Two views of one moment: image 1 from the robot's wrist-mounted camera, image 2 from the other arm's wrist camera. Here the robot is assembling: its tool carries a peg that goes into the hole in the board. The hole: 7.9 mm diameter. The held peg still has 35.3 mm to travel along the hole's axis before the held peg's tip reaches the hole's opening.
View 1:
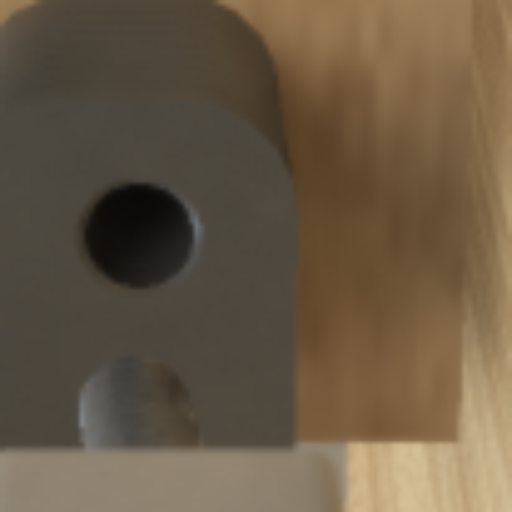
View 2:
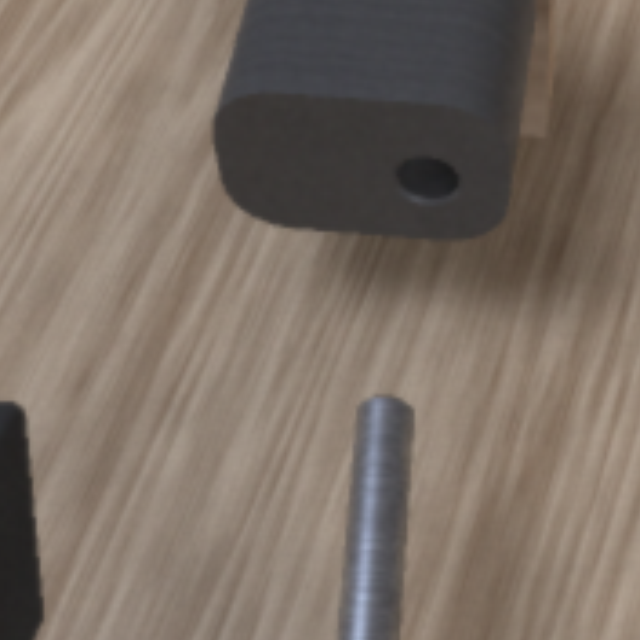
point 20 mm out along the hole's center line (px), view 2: (405, 304)
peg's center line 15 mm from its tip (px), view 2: (377, 522)
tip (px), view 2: (386, 406)
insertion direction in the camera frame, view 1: [0.00, -0.30, 0.95]
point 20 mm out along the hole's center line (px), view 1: (137, 326)
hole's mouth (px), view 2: (427, 181)
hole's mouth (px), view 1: (139, 238)
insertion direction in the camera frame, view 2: [0.13, -0.82, 0.55]
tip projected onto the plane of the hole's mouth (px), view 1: (137, 238)
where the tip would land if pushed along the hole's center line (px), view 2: (427, 180)
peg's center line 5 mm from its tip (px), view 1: (138, 428)

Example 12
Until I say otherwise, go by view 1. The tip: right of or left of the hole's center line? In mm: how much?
0.2 mm left

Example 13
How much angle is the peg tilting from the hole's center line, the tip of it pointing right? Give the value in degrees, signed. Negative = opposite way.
-4

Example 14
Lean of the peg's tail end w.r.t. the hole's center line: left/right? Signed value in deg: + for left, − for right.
-4
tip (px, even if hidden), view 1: (132, 406)
